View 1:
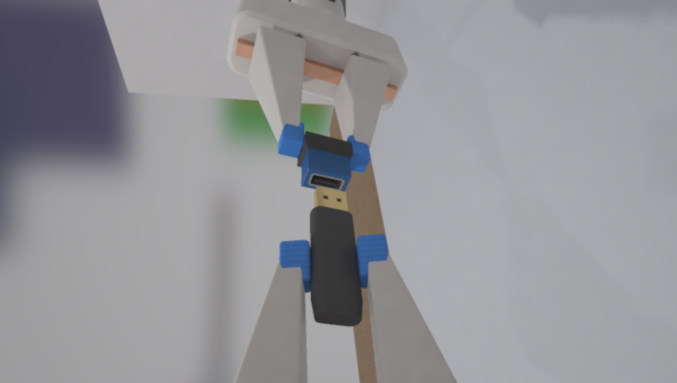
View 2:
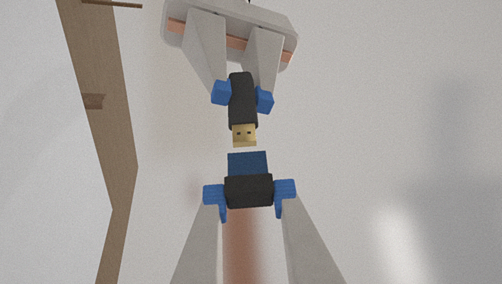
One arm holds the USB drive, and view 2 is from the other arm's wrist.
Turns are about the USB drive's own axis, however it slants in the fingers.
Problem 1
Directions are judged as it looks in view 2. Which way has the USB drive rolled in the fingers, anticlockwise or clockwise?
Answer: Anticlockwise
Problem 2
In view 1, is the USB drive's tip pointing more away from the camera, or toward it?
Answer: Away
